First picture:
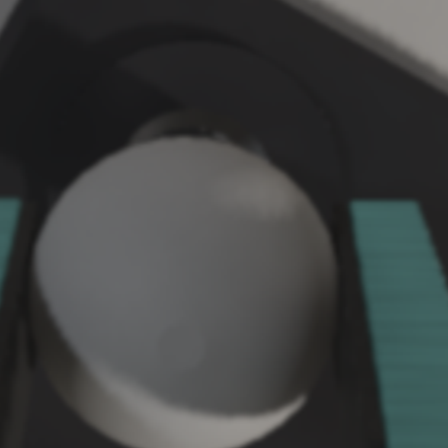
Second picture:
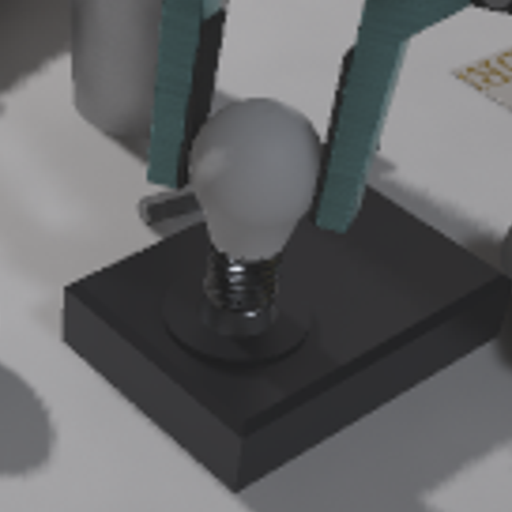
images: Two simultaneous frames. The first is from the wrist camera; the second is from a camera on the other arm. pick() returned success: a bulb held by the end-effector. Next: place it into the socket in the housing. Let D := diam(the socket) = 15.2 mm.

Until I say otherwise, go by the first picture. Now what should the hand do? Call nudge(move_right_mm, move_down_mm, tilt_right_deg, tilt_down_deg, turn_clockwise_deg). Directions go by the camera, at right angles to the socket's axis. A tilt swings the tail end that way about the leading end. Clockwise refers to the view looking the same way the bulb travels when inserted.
nudge(0.3, 0.0, 0, 0, 0)
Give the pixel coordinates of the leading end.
(189,197)
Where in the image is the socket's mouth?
(193,186)
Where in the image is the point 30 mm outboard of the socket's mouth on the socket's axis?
(190,281)
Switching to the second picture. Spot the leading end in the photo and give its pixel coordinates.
(240,294)
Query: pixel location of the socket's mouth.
(236,310)
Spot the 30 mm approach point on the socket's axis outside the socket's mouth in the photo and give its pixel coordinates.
(252,180)
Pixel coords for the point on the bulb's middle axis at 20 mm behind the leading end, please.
(251,208)
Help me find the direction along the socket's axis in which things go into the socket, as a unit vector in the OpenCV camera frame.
[-0.01, 0.71, 0.70]
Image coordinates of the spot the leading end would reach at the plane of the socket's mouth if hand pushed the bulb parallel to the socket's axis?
(238,310)
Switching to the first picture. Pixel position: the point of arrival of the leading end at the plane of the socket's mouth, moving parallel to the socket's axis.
(190,186)
